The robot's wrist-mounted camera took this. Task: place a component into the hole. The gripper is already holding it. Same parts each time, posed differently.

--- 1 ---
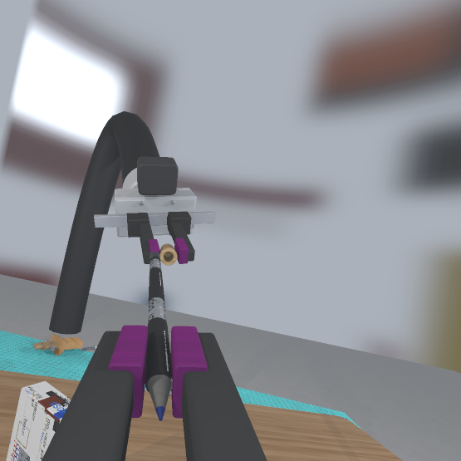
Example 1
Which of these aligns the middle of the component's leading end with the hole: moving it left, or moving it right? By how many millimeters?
Right, 10.3 mm

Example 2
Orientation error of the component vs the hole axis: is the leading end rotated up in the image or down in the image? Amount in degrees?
Up, 9 degrees

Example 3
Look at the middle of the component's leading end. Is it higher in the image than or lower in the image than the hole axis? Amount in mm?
Higher, 3.3 mm
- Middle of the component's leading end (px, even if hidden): (155, 256)
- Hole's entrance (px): (168, 256)
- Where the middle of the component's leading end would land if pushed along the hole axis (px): (155, 252)

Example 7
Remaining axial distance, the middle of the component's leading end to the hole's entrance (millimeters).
Hard to tell from nearly end-on: probably 5 to 26 mm. A look from the side would settle it.

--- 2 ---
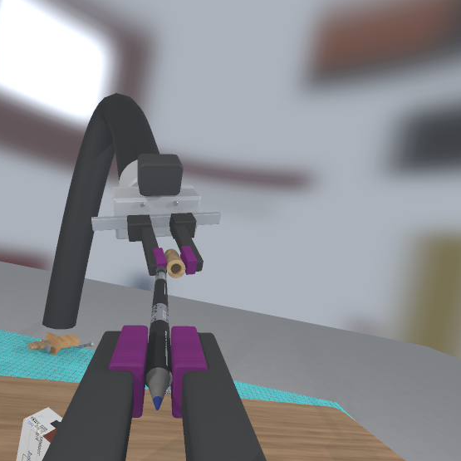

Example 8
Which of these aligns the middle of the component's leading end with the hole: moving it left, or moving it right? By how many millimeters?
Right, 11.6 mm

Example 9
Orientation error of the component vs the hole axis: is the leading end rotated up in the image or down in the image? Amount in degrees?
Down, 1 degree

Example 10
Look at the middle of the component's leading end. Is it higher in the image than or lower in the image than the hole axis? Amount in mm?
Higher, 0.6 mm
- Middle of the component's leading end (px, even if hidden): (161, 270)
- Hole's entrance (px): (176, 269)
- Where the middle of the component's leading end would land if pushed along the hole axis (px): (160, 268)

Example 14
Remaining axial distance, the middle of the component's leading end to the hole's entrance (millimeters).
Hard to tell from nearly end-on: probably 0 to 9 mm. A look from the side would settle it.

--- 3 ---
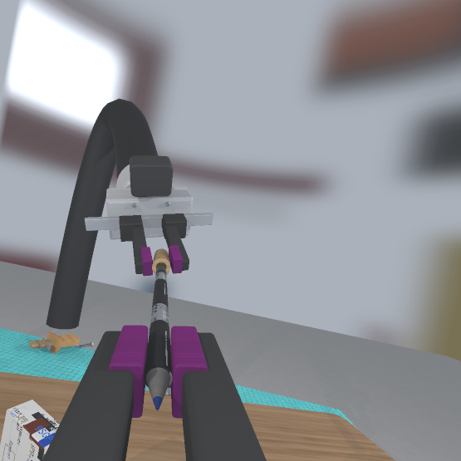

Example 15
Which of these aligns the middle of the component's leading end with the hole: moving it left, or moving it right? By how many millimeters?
0.0 mm

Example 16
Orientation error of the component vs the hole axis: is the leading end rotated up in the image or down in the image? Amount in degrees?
0 degrees

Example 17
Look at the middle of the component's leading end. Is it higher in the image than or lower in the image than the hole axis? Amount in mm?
0.0 mm
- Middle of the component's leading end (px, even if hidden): (161, 270)
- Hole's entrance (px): (161, 267)
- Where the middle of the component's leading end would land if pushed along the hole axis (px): (161, 267)

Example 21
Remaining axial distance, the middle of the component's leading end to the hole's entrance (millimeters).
Hard to tell from nearly end-on: probably 0 to 13 mm. A look from the side would settle it.

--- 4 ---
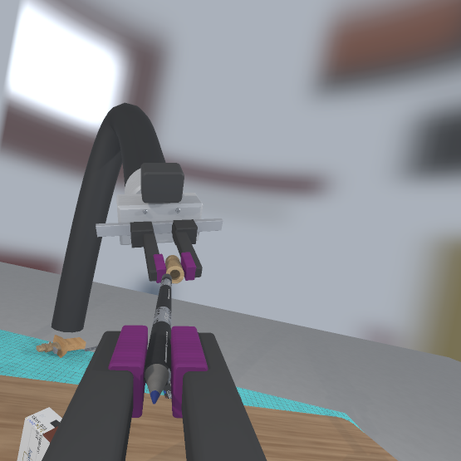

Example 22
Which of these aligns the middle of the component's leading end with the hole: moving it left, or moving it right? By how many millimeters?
Right, 6.6 mm

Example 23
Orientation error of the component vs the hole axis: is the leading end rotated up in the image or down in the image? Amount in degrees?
Down, 3 degrees

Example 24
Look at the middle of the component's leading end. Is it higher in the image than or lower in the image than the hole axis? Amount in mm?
Higher, 0.3 mm
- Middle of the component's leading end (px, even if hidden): (166, 278)
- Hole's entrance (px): (175, 275)
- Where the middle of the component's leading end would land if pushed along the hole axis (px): (166, 274)

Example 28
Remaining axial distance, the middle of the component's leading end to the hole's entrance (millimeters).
Hard to tell from nearly end-on: probably 0 to 14 mm. A look from the side would settle it.

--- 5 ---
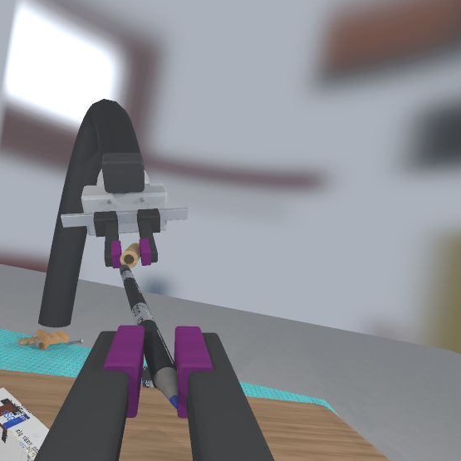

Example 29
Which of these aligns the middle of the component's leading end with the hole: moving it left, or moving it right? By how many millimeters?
Right, 0.4 mm

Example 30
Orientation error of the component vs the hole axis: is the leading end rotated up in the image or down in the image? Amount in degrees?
Up, 1 degree

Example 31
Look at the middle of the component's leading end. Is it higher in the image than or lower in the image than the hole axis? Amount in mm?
Lower, 2.7 mm
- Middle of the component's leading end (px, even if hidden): (124, 268)
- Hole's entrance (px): (128, 259)
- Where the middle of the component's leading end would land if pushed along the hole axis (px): (128, 263)

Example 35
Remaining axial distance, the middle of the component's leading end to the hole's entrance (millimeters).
Hard to tell from nearly end-on: probably 4 to 25 mm. A look from the side would settle it.

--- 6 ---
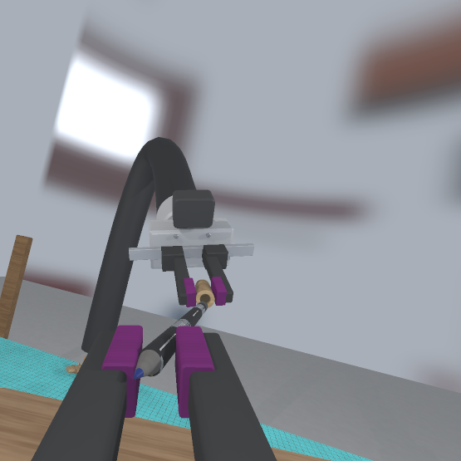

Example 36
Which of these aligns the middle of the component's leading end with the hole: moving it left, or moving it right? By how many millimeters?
Right, 2.2 mm

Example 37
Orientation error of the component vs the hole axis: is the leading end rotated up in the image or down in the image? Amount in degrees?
Down, 8 degrees

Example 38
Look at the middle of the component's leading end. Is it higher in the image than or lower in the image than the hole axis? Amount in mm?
Lower, 2.3 mm
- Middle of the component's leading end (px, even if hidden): (203, 306)
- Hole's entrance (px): (205, 299)
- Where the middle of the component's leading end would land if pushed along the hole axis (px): (202, 302)

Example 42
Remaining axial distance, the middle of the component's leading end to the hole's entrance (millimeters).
Hard to tell from nearly end-on: probably 0 to 14 mm. A look from the side would settle it.

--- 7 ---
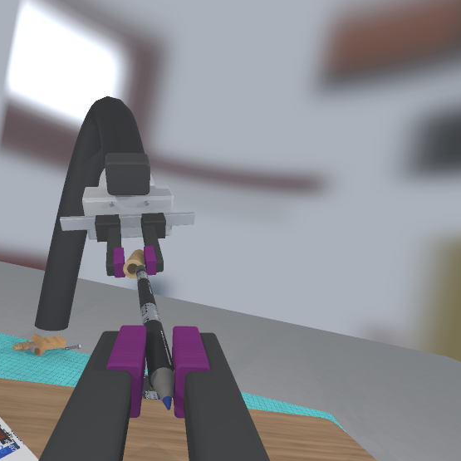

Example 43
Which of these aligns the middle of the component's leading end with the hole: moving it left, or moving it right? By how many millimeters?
Left, 6.1 mm

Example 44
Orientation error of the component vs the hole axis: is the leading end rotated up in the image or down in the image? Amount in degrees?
Up, 1 degree

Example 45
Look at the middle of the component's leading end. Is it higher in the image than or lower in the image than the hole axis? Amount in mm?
Higher, 0.2 mm
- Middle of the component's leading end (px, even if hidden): (140, 269)
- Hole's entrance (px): (132, 269)
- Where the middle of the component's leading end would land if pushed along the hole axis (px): (141, 268)

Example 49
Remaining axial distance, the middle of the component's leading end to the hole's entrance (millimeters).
Hard to tell from nearly end-on: probably 0 to 6 mm. A look from the side would settle it.

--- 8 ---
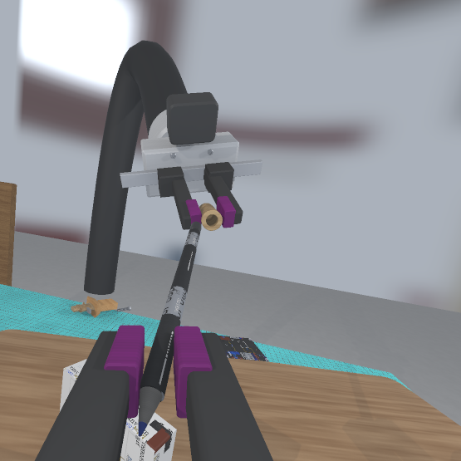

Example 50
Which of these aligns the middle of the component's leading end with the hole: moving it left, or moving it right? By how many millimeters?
Right, 10.7 mm

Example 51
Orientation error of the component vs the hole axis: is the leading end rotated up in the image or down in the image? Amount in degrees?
Up, 11 degrees

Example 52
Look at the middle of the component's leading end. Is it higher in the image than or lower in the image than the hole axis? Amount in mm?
Lower, 3.4 mm
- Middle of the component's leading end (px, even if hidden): (196, 226)
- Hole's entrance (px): (212, 220)
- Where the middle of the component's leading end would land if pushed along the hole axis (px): (196, 225)

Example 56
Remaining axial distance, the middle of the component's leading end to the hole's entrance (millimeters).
Hard to tell from nearly end-on: probably 0 to 5 mm. A look from the side would settle it.
